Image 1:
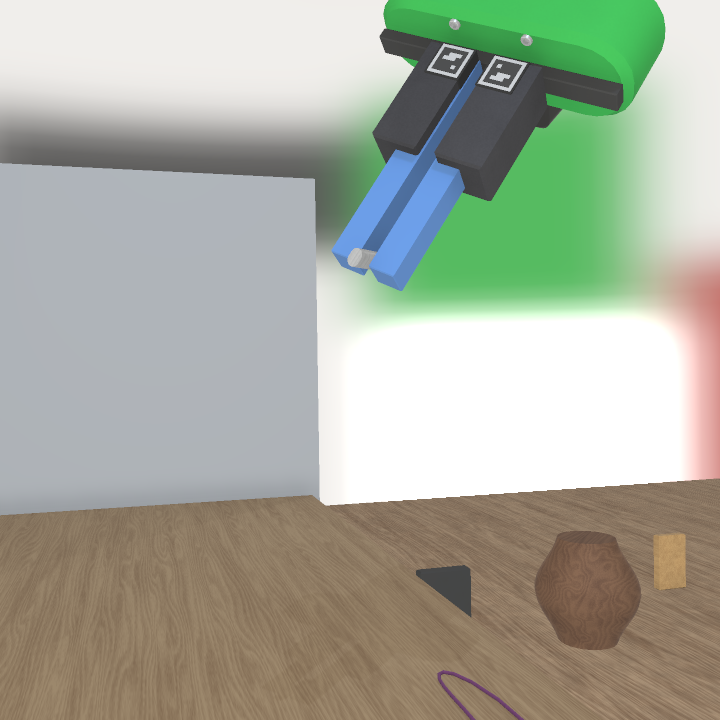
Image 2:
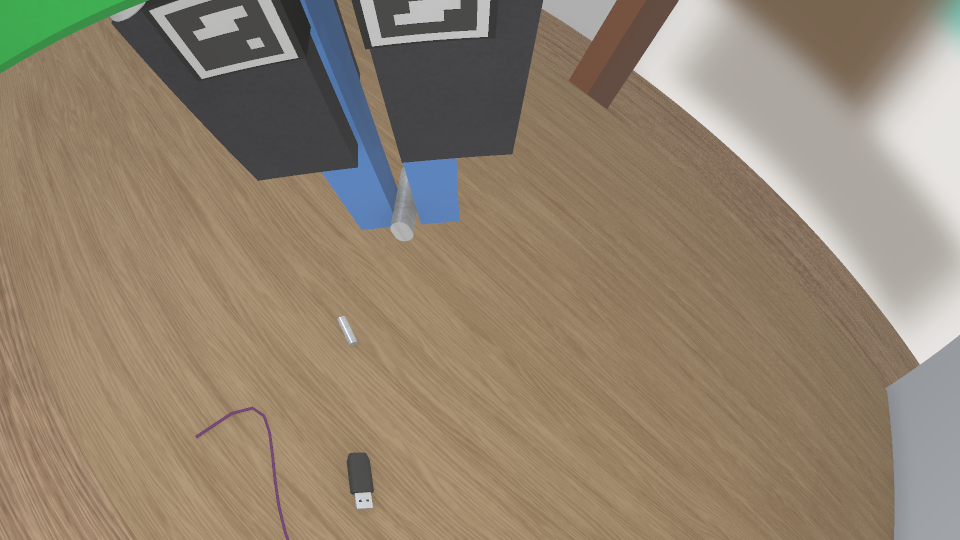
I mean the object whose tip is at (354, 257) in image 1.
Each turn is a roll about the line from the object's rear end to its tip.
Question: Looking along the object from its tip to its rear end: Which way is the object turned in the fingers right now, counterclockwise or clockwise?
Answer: clockwise

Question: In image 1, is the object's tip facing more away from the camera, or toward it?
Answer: toward

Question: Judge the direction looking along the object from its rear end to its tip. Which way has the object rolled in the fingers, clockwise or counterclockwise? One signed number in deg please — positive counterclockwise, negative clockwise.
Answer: 18

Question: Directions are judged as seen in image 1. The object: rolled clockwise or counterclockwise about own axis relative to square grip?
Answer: clockwise
